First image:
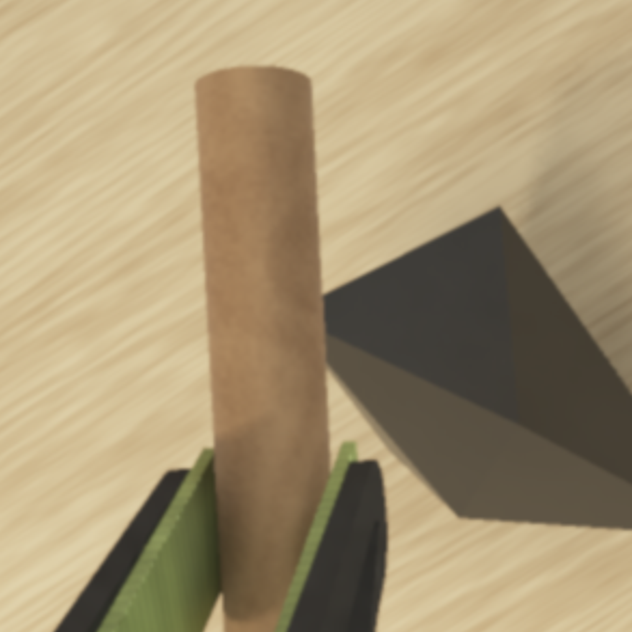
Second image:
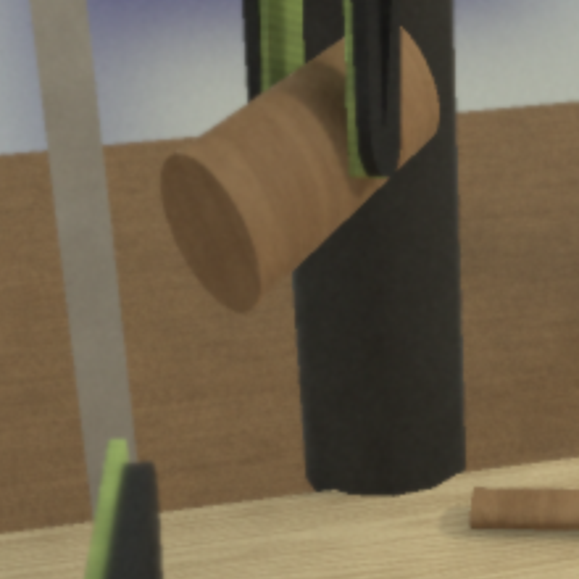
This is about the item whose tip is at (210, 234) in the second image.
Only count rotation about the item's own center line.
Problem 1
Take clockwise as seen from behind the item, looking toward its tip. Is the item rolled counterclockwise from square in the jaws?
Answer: No
